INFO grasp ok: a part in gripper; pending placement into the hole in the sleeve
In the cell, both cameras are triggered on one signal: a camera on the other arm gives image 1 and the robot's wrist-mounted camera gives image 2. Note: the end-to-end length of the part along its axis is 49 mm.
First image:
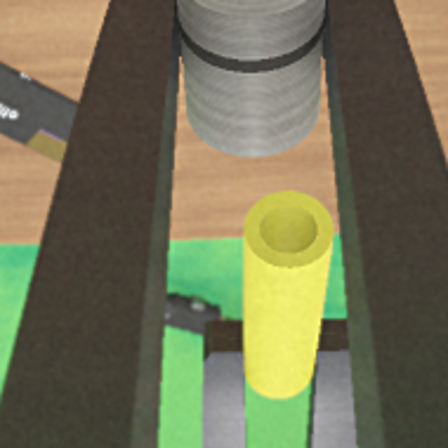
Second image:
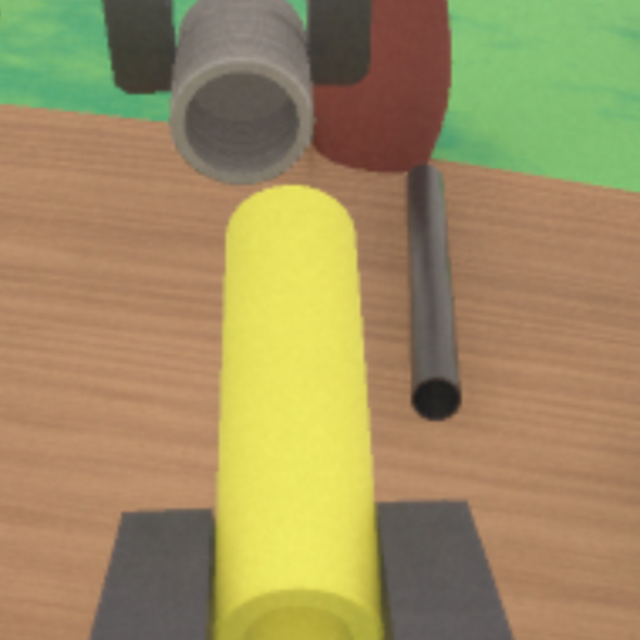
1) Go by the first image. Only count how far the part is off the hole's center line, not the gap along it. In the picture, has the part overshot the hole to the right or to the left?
It has overshot to the right.
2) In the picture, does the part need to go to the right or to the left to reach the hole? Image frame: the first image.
It needs to go to the left.
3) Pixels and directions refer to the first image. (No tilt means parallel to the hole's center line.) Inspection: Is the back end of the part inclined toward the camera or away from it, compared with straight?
The back end is inclined 5° away from the camera.
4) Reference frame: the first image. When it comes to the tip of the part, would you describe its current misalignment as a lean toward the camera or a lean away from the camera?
Toward
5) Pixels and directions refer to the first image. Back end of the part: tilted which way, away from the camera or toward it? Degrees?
Away from the camera, 5°
